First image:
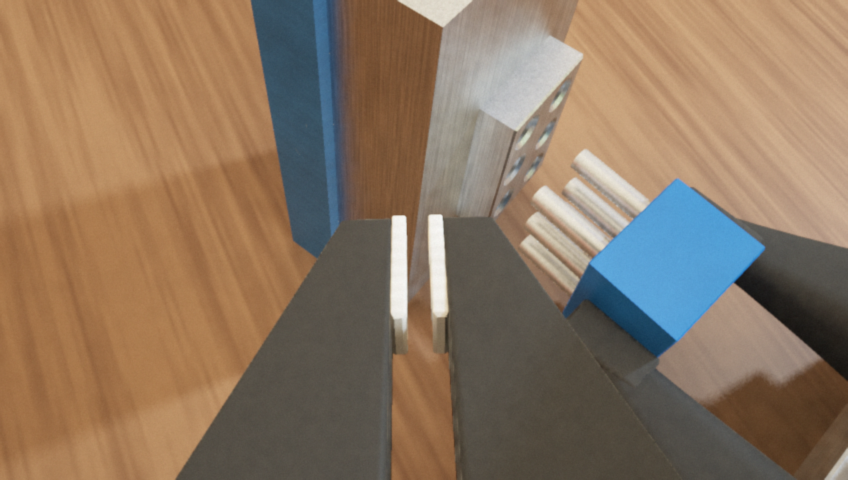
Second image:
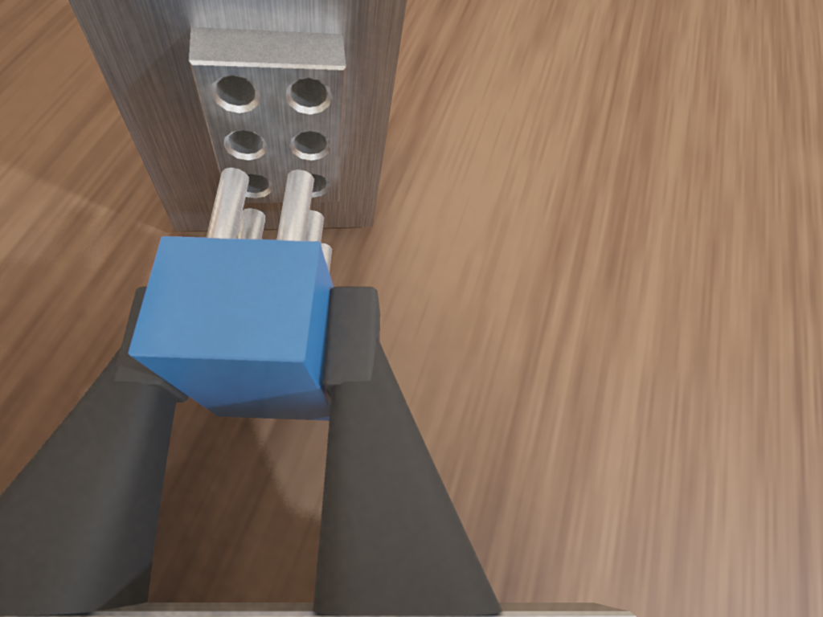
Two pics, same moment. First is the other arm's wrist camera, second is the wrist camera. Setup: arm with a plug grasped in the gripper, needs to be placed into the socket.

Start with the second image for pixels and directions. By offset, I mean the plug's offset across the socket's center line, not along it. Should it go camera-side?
Yes.
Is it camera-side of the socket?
No.
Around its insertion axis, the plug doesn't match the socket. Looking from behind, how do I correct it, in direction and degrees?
Clockwise by 9°
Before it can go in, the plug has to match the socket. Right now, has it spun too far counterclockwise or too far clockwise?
counterclockwise
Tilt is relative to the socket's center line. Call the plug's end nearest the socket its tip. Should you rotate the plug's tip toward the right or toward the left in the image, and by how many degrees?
Toward the left, 10°
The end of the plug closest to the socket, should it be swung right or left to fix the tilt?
It should be swung left.
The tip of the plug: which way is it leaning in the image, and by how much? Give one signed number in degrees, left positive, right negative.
-10°
